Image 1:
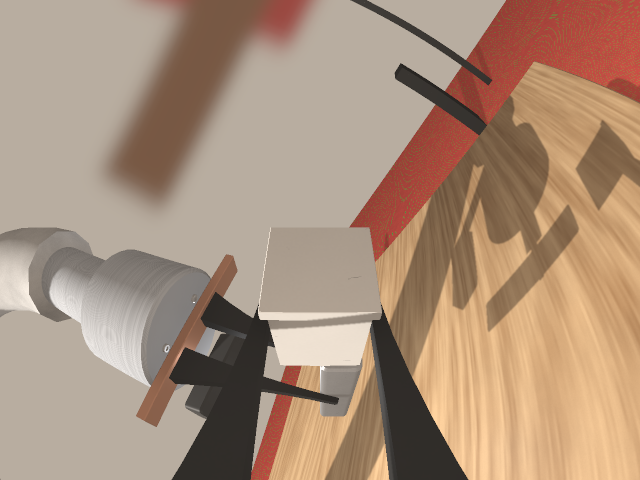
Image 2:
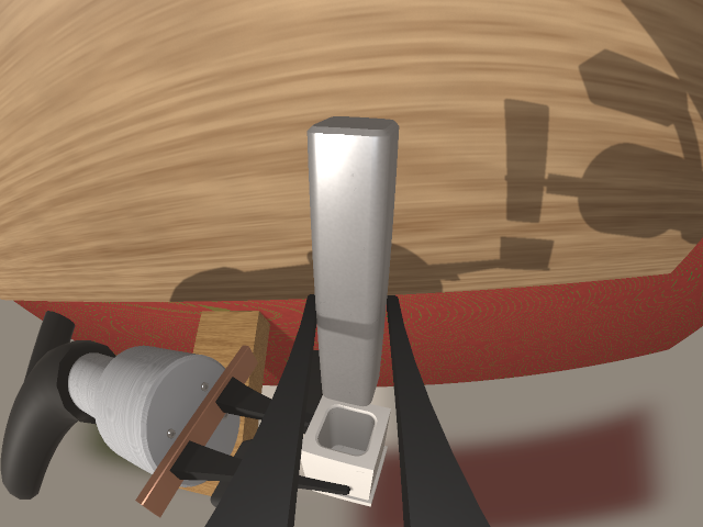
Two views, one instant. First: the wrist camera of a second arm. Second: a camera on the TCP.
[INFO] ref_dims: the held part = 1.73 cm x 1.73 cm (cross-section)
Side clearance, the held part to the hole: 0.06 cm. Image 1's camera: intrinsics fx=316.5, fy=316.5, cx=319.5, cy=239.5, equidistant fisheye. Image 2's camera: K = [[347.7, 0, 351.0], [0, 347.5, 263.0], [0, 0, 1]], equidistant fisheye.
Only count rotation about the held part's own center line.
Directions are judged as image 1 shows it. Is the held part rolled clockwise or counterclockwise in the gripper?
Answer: Counterclockwise
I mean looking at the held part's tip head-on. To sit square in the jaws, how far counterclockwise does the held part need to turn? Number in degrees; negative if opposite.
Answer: -14.8
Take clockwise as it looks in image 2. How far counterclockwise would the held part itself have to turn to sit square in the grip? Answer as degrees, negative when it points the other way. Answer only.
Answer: 14.8
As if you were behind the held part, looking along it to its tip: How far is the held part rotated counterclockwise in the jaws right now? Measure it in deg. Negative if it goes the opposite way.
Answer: -14.8
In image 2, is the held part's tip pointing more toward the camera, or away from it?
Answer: Away
